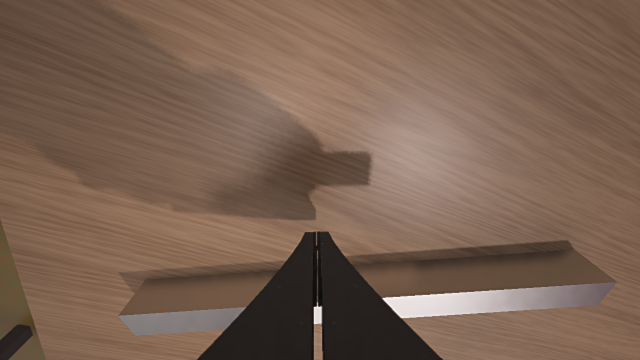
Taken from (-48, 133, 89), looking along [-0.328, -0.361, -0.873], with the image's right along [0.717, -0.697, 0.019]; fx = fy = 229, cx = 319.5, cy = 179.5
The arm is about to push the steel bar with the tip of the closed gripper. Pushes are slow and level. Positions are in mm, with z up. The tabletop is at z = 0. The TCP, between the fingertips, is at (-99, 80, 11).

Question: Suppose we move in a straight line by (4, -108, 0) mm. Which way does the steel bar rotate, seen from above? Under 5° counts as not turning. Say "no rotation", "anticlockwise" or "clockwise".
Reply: clockwise

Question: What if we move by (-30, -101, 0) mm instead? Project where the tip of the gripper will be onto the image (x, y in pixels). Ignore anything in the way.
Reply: (391, 341)
